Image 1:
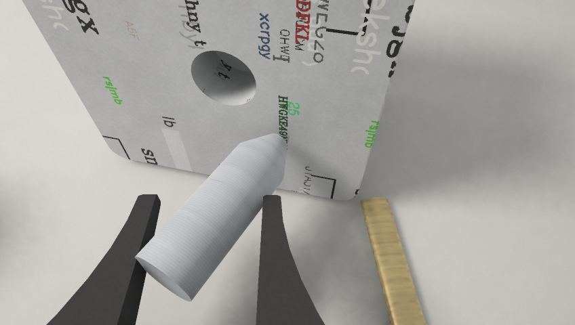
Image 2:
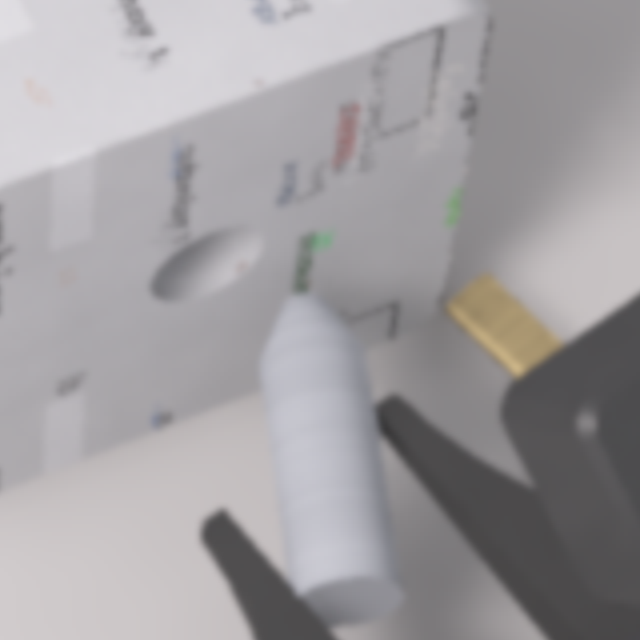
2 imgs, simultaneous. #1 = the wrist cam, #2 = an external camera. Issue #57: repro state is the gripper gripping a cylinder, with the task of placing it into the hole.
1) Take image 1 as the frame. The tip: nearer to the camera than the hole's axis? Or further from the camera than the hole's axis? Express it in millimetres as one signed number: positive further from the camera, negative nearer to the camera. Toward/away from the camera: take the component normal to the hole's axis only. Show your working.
Image 1: tip at (277, 141), hole at (223, 79)
Image 2: tip at (304, 304), hole at (207, 264)
Let g be the gap along the axis, d the offset away from image 1's camera, and s the offset to the right in image 1
s ≈ 20.9 mm
In image 1 it looks 8.3 mm out along the axis: 0.71 g + 0.7 d - 0.1 s = 8.3
In image 2 it looks 10.3 mm across the axis (right is positive): -0.57 d + 0.82 s = 10.3
Solving: g = 2.8 mm, d = 12.0 mm
=> +12.0

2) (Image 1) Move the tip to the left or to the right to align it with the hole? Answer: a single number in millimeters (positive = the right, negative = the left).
-20.9

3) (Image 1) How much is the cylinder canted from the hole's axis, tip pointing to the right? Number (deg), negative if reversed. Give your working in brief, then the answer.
Tip at (277, 141)
30 mm back along its center line: (215, 216)
If it were straight, that would be at (249, 229)
The difference has a component of 35.6 px to the left
At about 3.95 px/mm, that's 35.6 / 3.95 = 9.0 mm
Its back end leans asin(9.0 / 30) = 17° that way, so its tip points to the right
=> +17
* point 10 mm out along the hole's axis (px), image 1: (210, 104)
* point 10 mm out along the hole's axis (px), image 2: (235, 319)
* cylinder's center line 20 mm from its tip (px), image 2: (321, 421)
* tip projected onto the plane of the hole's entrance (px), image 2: (295, 287)
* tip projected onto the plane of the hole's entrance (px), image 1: (280, 134)

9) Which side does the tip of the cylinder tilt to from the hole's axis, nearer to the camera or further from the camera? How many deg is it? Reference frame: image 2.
further, 6°

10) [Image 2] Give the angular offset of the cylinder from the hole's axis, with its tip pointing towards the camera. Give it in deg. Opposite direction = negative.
-6

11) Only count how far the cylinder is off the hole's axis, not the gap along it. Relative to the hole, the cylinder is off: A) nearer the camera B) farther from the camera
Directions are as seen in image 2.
B

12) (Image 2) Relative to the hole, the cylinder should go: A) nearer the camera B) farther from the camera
A
